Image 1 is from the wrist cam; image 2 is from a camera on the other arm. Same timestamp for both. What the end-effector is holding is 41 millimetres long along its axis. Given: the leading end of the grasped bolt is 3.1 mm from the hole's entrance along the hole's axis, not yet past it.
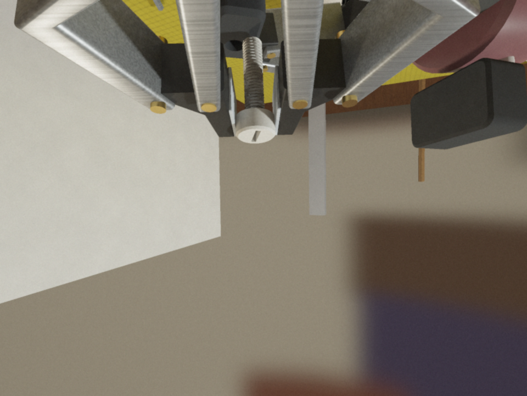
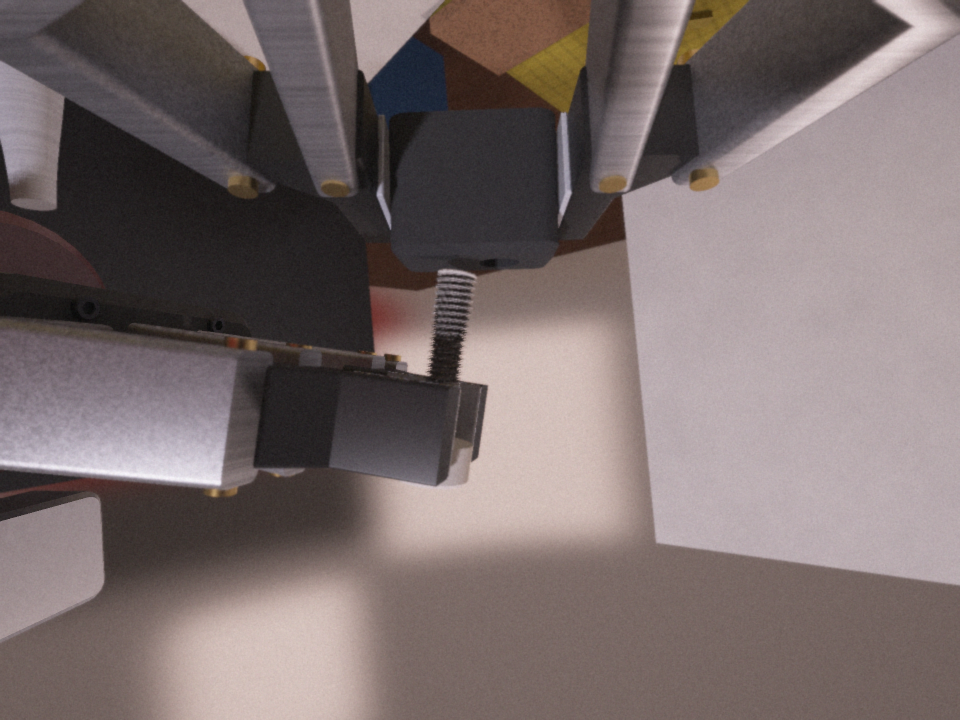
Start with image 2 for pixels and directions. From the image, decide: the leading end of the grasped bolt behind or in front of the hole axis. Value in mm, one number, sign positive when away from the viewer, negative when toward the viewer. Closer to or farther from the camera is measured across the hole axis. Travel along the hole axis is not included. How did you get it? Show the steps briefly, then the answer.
Image 2: leading end at [457, 273], hole at [498, 263]
Image 1: leading end at [252, 43], hole at [234, 45]
Let g be the gap along the axis, d the offset away from image 2's camera, and s the offset to the right in image 2
s ≈ -8.3 mm
In image 2 it looks 1.7 mm out along the axis: 0.98 g + 0.21 d + 0.01 s = 1.7
In image 1 it looks 7.1 mm across the axis (right is positive): -0.99 d - 0.15 s = 7.1
Solving: g = 3.1 mm, d = -5.9 mm
So: -5.9

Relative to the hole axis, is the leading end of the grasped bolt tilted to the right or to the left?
right

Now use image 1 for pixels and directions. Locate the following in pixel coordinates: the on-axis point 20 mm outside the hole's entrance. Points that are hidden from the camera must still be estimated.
[236, 91]

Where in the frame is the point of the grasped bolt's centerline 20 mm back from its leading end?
[253, 87]

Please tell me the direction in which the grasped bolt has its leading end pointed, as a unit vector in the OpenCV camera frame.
[-0.04, -0.98, 0.19]

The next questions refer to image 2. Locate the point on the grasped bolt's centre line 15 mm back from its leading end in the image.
[447, 349]

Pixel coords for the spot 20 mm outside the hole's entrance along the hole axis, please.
[501, 359]

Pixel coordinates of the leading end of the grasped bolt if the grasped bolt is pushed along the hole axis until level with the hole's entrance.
[457, 257]

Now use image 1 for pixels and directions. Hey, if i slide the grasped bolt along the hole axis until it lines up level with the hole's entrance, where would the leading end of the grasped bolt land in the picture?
[251, 35]

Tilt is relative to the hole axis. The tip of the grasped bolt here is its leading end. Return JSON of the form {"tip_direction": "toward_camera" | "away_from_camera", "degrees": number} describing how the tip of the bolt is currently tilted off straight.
{"tip_direction": "away_from_camera", "degrees": 9}

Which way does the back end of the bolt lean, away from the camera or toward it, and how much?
Toward the camera, 9 degrees.
